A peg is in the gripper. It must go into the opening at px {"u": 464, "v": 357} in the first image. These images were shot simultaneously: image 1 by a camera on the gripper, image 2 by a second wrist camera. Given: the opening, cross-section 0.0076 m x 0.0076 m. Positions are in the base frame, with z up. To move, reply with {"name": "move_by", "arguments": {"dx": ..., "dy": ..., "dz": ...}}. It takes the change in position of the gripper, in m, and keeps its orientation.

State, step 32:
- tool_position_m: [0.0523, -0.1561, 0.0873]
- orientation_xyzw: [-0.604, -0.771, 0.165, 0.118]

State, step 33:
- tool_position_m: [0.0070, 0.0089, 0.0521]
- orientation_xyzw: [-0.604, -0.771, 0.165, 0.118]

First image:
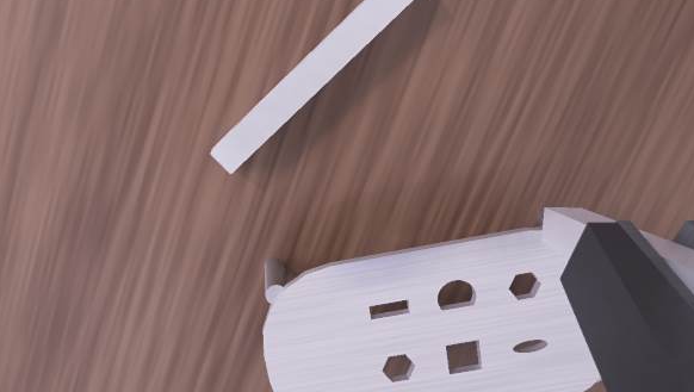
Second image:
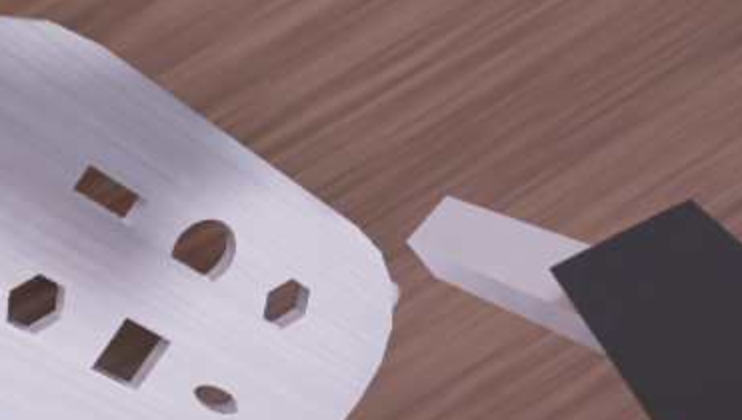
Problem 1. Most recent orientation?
[-0.604, -0.771, 0.165, 0.118]
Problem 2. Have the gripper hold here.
{"name": "move_by", "arguments": {"dx": 0.0000, "dy": 0.0000, "dz": 0.0000}}
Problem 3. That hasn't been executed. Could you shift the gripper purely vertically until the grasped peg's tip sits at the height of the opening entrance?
{"name": "move_by", "arguments": {"dx": 0.0000, "dy": 0.0000, "dz": -0.0089}}
